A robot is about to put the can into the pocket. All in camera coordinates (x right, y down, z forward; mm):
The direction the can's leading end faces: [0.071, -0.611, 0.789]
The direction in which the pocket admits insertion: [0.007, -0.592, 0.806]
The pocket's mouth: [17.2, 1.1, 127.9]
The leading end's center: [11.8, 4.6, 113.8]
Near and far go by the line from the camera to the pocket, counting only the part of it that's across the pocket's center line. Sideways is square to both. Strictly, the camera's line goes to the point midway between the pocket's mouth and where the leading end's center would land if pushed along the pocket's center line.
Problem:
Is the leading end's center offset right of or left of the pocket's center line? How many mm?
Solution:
4 mm left

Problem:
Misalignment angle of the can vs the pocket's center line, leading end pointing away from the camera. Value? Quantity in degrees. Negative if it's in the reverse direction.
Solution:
-1

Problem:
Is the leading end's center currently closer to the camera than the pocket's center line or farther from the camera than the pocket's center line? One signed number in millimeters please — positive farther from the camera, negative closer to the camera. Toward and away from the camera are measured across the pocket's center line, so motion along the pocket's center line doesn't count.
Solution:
-6

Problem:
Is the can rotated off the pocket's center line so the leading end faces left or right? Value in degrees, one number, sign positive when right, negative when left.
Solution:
4
